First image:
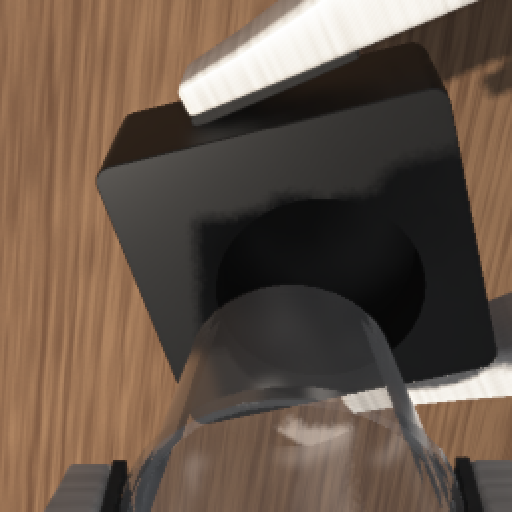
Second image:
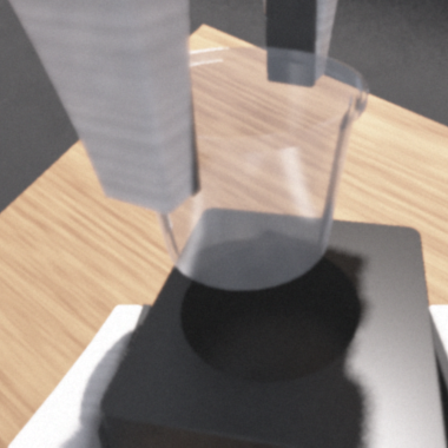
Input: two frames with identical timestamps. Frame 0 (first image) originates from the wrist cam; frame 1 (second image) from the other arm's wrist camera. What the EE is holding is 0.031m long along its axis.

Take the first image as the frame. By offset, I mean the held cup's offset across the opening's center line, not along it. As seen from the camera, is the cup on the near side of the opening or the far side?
far
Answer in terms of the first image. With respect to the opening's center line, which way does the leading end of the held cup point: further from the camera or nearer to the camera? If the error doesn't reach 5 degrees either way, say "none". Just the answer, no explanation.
none
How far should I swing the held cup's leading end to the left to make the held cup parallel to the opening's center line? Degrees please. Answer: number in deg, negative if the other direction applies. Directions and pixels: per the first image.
0
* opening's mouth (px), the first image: [320, 291]
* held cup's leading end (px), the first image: [290, 370]
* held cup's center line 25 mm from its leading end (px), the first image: [291, 497]
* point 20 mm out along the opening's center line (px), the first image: [326, 371]
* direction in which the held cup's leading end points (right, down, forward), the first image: [0.00, -0.45, 0.89]
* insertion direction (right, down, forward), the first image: [0.00, -0.45, 0.89]
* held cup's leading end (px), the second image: [248, 231]
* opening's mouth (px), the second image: [270, 302]
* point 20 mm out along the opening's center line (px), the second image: [269, 215]
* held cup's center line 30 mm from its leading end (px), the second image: [241, 86]
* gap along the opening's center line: 10.9 mm
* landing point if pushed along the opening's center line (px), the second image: [250, 274]
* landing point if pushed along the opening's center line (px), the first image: [289, 327]
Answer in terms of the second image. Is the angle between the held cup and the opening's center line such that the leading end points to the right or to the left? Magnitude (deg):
0 degrees
